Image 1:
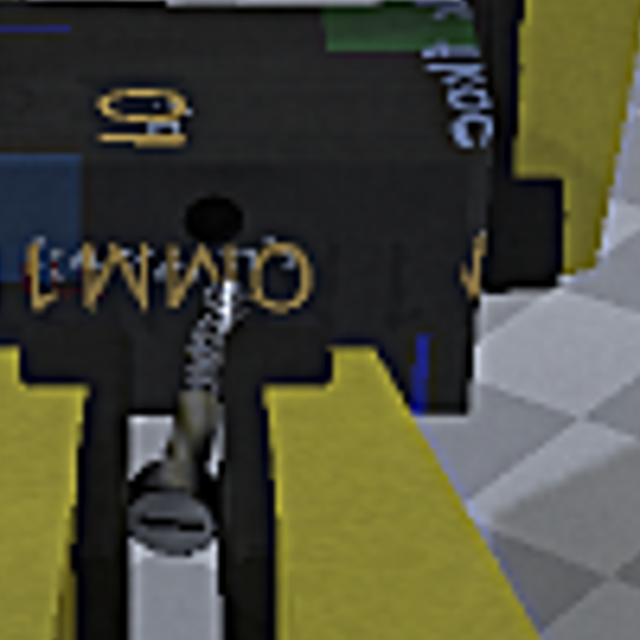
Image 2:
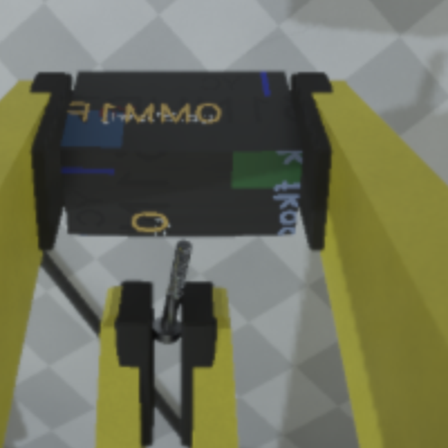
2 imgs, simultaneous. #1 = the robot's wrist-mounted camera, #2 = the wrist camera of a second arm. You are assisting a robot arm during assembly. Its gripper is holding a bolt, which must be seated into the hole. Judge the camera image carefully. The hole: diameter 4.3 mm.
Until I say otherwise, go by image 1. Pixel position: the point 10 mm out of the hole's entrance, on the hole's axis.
[215, 308]
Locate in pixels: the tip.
[226, 296]
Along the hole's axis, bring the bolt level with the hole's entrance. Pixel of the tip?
[225, 235]
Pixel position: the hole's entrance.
[213, 220]
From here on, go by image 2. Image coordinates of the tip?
[184, 244]
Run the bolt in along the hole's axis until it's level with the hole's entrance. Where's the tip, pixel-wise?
[184, 215]
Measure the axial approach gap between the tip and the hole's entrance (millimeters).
7.0 mm
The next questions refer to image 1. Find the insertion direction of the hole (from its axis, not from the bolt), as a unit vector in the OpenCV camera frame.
[0.00, -0.44, 0.90]
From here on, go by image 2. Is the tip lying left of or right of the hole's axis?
right
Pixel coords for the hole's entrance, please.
[180, 219]
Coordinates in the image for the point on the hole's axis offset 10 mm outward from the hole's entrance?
[180, 261]
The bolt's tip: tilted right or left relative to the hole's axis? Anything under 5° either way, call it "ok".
right
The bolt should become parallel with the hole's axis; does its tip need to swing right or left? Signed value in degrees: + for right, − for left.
-9
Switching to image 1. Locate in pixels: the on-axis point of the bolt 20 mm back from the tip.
[181, 482]
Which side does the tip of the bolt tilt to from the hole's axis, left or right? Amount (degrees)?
right, 9°
